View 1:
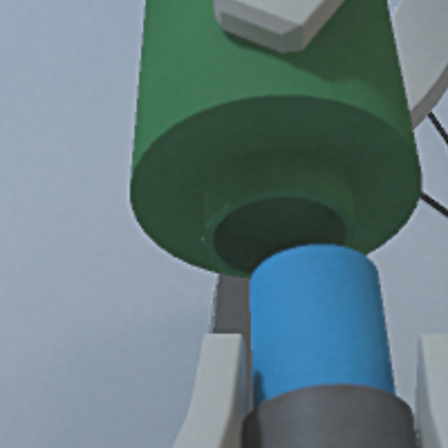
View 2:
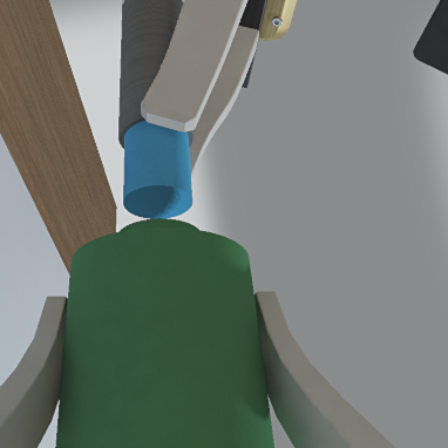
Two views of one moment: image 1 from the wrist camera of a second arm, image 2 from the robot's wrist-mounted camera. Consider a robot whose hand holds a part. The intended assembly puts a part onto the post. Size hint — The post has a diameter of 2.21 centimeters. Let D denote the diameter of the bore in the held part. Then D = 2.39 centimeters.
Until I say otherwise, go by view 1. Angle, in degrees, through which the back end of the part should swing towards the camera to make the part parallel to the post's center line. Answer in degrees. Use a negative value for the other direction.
0
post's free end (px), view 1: (314, 282)
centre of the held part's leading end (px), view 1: (280, 239)
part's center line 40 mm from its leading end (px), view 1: (271, 81)
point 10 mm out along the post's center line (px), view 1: (310, 235)
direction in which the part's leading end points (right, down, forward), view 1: [0.09, 0.72, -0.69]
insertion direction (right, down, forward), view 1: [0.09, 0.72, -0.69]
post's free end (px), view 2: (157, 203)
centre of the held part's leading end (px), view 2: (159, 237)
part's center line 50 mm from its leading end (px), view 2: (163, 416)
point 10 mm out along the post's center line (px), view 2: (158, 232)
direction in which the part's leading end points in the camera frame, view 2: [-0.01, -0.84, 0.55]
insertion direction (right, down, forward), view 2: [-0.01, -0.84, 0.55]
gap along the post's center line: 9.4 mm
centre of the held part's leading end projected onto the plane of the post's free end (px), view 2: (158, 211)
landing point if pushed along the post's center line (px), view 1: (283, 284)
